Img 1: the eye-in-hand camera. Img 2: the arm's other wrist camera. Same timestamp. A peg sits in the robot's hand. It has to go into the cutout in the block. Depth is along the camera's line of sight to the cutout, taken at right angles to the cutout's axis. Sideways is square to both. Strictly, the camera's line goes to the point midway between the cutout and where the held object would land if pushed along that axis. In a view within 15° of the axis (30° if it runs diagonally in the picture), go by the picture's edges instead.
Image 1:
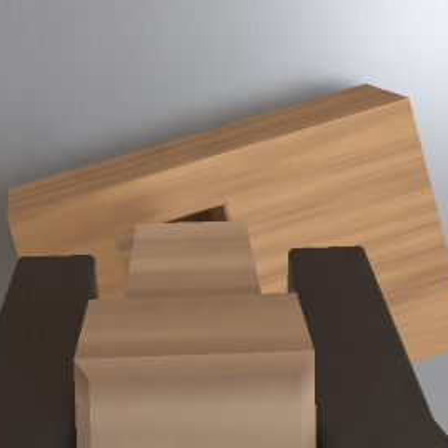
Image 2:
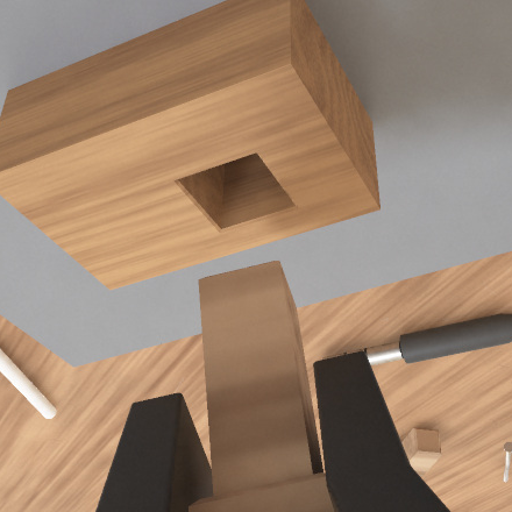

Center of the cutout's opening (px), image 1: [185, 273]
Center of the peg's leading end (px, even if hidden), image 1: [192, 273]
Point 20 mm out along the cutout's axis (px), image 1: [212, 324]
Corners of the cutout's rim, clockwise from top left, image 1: [117, 237], [223, 205], [251, 308], [146, 341]
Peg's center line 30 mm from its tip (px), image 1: [195, 385]
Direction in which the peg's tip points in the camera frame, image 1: [-0.04, -0.10, 0.99]
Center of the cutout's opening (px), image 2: [237, 195]
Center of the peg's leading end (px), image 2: [248, 289]
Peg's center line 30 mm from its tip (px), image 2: [273, 499]
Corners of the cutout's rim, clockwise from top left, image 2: [177, 181], [256, 154], [296, 208], [221, 231]
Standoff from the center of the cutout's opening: 14.1 mm
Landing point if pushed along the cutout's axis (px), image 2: [251, 209]
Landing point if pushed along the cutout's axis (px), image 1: [175, 242]

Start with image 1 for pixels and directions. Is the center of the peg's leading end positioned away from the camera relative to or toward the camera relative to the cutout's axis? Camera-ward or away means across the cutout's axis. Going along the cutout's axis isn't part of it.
Toward

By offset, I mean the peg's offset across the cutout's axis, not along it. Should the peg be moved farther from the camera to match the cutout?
Yes

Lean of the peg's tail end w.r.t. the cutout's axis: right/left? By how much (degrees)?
Left, 8°

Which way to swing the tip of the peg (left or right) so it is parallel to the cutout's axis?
Left

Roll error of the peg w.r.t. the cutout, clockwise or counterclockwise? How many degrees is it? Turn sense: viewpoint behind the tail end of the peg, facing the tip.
Clockwise, 14°

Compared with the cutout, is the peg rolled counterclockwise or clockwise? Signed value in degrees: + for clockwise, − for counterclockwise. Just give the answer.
14

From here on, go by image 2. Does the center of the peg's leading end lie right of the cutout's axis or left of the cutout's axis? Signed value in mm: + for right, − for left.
2.0
